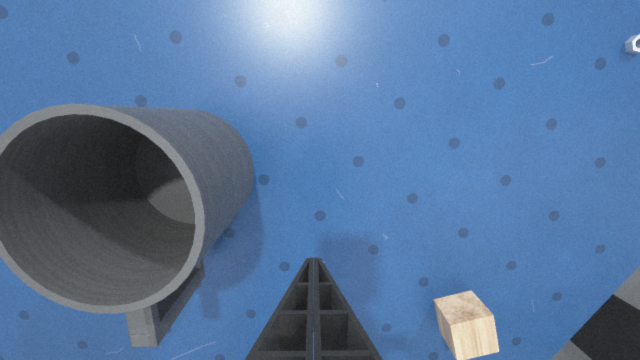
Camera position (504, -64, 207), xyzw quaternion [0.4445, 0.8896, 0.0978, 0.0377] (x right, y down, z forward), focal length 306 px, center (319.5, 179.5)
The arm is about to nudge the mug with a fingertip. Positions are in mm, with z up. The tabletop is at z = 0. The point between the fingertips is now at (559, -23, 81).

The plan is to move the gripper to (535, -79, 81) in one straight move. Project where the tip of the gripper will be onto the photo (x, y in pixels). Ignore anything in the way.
(239, 153)

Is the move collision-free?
Yes.
